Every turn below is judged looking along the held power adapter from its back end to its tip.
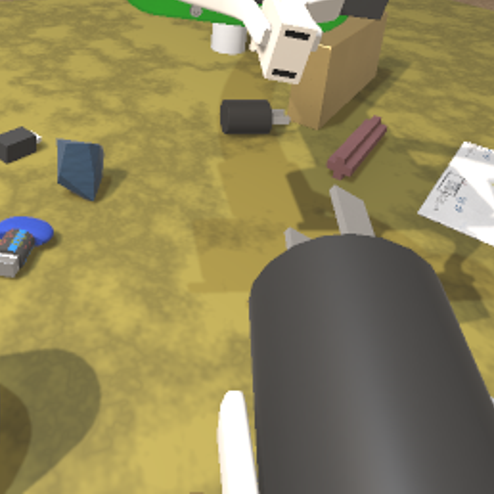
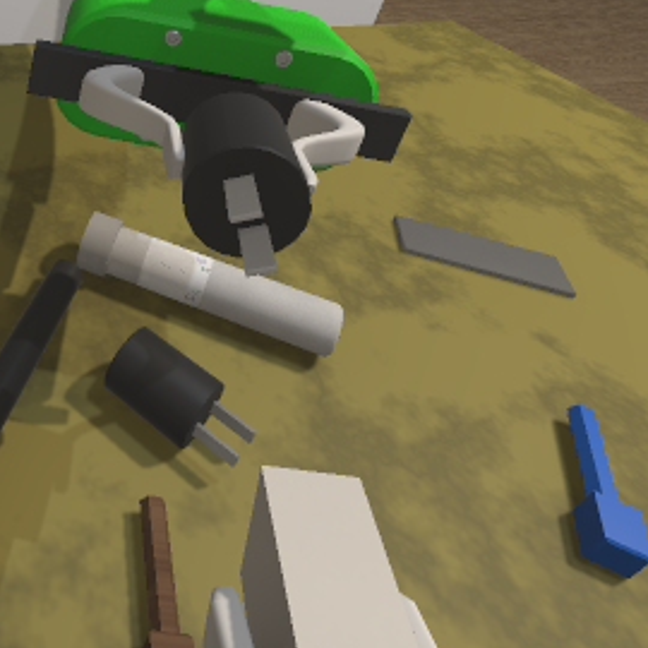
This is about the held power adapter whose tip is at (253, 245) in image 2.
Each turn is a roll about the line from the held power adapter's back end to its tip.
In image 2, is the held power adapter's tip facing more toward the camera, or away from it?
toward
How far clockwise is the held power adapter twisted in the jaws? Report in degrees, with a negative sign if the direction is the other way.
30
